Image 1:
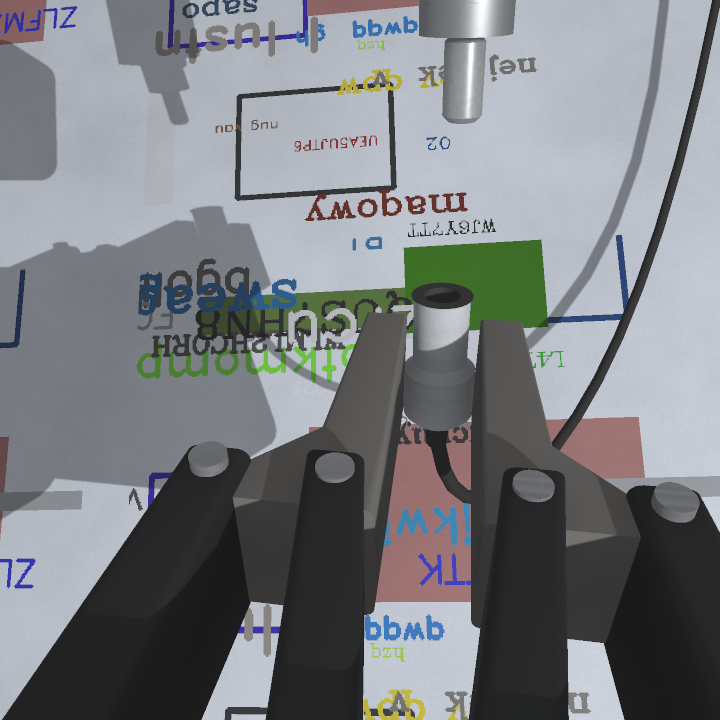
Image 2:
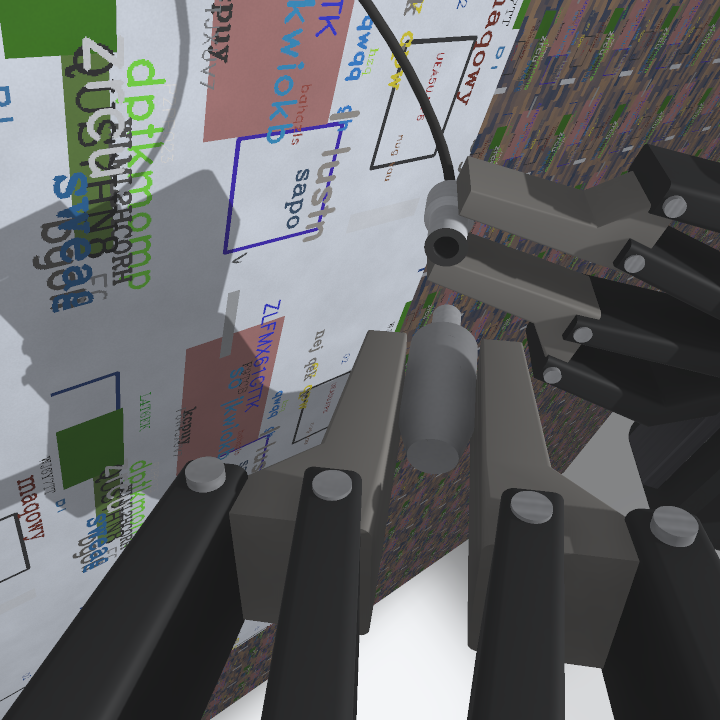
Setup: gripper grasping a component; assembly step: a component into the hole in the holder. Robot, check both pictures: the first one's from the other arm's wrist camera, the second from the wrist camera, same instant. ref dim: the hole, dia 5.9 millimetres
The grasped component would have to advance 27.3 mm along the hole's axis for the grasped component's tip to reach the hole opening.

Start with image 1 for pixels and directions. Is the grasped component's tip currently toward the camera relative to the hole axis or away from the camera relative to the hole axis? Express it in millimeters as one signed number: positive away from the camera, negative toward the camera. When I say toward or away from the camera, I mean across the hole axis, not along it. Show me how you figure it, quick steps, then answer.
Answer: Image 1: leading end at (461, 121), hole at (442, 295)
Image 2: leading end at (447, 313), hole at (446, 247)
Let g be the gap along the axis, d the offset away from image 1's camera, and s the offset to the right in image 1
s ≈ 1.7 mm
In image 1 it looks 24.4 mm out along the axis: 0.91 g + 0.42 d = 24.4
In image 2 it looks 1.5 mm across the axis (right is positive): -0.95 d + 0.31 s = 1.5
Solving: g = 27.3 mm, d = -1.0 mm
=> -1.0
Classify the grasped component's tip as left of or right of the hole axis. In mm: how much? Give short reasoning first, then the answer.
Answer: Leading end at (461, 121), hole at (442, 295)
Gap along the axis ≈ 27.3 mm
Pushed straight in, it lands at (452, 298)
Its miss has a component of 10.6 px right
Scale that way ≈ 6.24 px/mm
Offset = 10.6 / 6.24 = 1.7 mm
=> right, 1.7 mm
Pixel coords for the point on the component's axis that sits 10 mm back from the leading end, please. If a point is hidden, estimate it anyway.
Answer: (465, 42)
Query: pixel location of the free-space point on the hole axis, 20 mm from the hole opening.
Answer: (447, 171)
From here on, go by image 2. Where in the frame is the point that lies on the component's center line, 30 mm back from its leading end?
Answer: (436, 421)
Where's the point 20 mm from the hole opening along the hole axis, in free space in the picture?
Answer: (441, 297)
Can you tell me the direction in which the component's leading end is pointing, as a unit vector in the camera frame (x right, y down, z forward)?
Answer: [0.16, -0.64, 0.75]
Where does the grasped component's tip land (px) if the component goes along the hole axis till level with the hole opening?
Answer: (453, 243)
